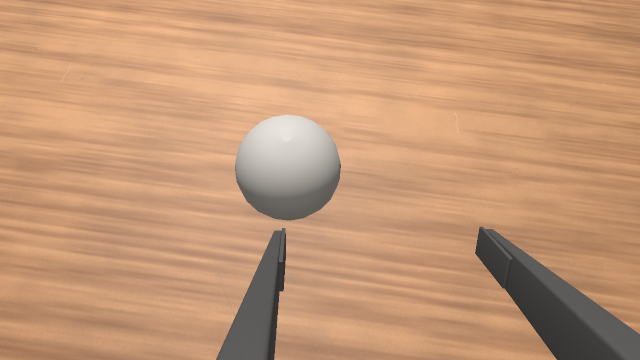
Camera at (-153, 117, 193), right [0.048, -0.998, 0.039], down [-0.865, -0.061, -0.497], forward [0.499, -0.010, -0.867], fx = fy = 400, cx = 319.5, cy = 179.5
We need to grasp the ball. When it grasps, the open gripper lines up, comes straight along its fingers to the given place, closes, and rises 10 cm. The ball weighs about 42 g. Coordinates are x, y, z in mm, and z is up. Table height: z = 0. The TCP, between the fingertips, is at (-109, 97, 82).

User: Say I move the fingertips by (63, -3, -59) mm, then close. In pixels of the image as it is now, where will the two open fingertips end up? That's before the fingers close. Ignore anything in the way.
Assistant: (308, 166) and (420, 166)

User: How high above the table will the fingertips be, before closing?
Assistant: 23 mm

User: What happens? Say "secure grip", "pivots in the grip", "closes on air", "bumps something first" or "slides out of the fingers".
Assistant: bumps something first

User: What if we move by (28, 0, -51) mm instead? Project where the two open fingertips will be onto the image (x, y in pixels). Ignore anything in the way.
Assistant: (295, 223) and (424, 222)

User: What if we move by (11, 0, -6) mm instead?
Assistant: (289, 216) and (465, 215)

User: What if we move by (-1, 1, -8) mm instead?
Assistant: (284, 254) and (466, 252)

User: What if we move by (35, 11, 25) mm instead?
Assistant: (254, 89) and (453, 91)
